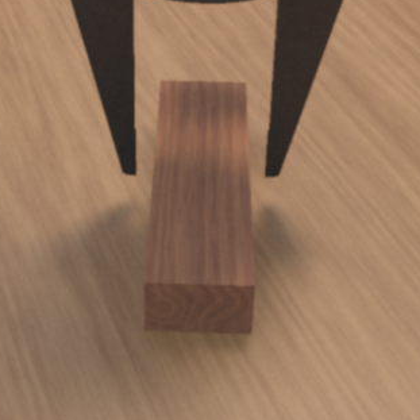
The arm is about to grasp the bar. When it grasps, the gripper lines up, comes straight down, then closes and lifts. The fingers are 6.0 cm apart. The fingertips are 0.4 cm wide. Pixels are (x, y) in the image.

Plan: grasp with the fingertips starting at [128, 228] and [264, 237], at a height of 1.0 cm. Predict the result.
It's held firmly, and lifts cleanly.
